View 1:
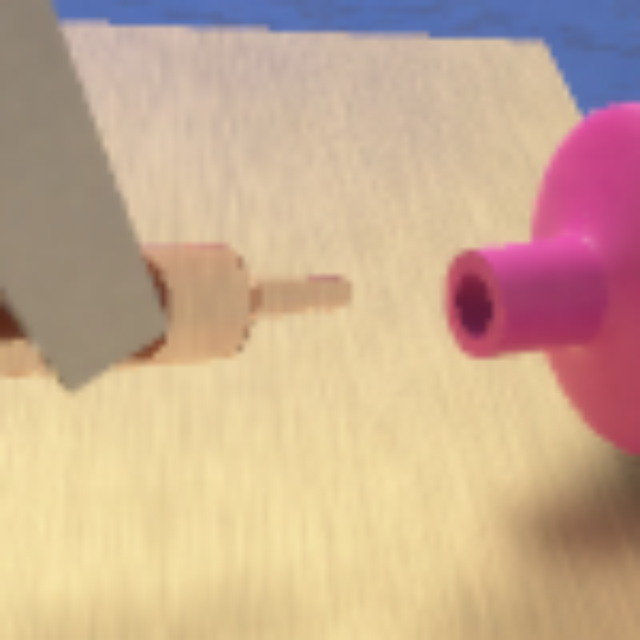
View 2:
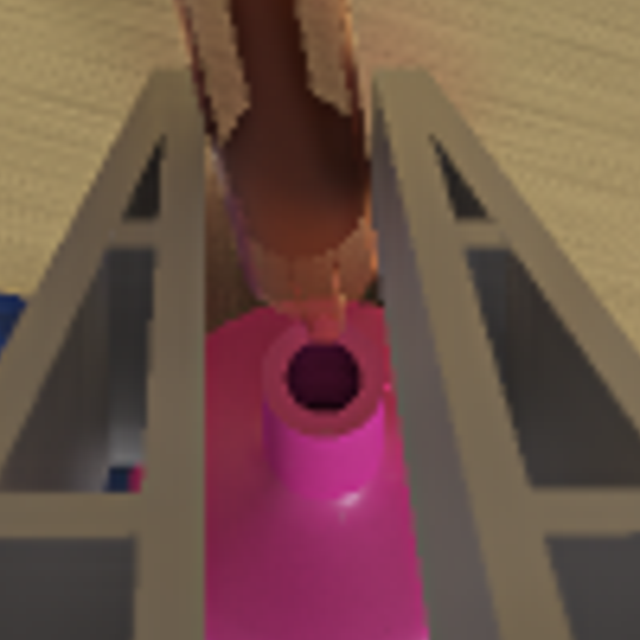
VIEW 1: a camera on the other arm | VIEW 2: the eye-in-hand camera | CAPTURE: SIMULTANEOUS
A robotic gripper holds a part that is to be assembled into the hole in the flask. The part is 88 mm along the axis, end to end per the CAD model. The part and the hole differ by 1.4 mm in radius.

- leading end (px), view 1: (342,291)
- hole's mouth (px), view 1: (473,305)
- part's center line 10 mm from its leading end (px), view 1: (257,298)
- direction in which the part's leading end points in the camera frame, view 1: [0.86, -0.09, 0.50]
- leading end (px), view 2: (324,324)
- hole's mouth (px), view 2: (323,376)
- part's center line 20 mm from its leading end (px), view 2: (303,213)
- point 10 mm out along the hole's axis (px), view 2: (323,320)
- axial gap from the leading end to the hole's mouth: 1.55 cm
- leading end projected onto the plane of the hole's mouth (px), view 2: (324,413)
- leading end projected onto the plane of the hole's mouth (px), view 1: (477,273)
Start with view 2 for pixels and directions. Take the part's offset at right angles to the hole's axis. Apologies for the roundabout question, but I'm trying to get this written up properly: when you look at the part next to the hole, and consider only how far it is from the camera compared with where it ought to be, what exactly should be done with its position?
Move it farther from the camera
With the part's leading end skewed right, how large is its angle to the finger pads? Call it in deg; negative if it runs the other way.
7
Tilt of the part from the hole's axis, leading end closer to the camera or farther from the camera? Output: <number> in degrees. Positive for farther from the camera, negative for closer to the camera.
5
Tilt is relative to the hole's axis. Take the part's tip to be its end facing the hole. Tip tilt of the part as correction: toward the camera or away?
As correction, the tip should be tilted 5° toward the camera.
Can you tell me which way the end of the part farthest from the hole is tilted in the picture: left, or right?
Left
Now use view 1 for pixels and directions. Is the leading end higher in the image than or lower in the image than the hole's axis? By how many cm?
0.31 cm higher
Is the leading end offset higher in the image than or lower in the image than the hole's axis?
higher
